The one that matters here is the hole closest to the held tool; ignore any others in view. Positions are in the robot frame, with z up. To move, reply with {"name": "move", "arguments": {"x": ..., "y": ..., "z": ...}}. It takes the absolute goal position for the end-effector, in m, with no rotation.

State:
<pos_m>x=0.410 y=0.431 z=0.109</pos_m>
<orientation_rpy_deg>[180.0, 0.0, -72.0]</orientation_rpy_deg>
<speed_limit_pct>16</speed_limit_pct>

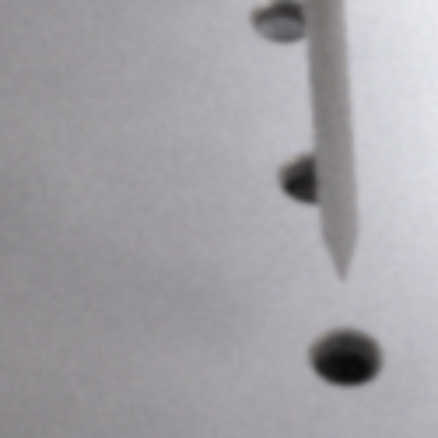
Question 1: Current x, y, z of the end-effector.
x=0.410 y=0.431 z=0.109
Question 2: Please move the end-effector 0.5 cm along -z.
{"name": "move", "arguments": {"x": 0.410, "y": 0.431, "z": 0.104}}
